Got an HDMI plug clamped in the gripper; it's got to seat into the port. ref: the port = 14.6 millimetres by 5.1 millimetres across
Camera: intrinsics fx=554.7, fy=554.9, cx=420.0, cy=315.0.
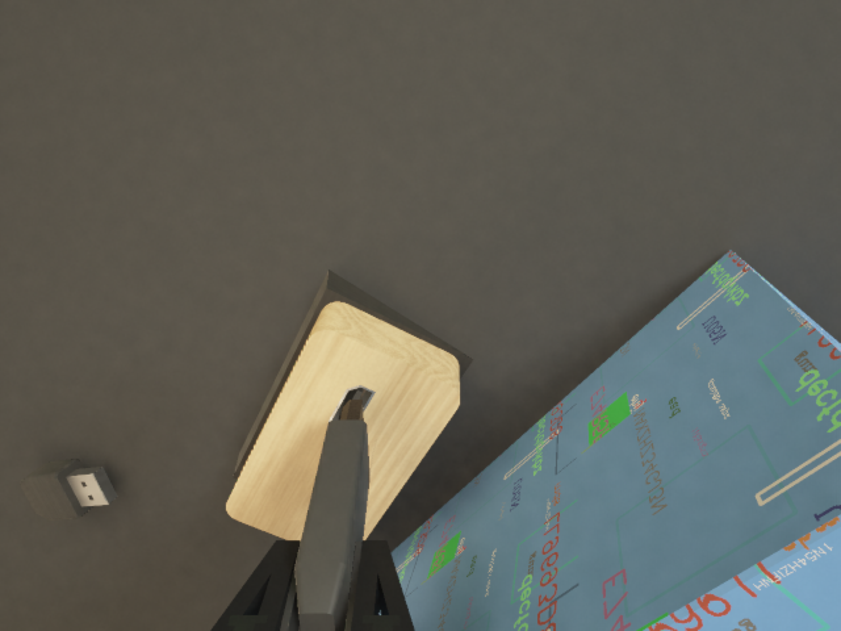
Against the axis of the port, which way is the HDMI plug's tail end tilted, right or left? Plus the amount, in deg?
Right, 3°
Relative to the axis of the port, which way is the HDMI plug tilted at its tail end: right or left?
Right
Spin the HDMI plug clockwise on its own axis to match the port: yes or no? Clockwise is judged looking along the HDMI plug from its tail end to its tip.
Yes
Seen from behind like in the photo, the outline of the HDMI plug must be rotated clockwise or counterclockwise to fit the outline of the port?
clockwise
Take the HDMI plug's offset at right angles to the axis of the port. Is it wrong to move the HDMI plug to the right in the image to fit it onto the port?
Yes
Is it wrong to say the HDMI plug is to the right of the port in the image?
No
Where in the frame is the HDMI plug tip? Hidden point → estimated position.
[354, 423]
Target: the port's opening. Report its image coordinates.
[349, 410]
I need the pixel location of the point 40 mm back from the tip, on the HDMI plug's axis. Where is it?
[328, 579]
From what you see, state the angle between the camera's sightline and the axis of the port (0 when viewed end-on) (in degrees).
38°
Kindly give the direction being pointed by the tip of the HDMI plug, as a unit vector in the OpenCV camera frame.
[0.00, -0.46, 0.89]
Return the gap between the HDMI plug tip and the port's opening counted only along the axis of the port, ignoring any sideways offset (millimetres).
4.3 mm
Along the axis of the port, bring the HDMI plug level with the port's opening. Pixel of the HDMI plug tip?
[357, 412]
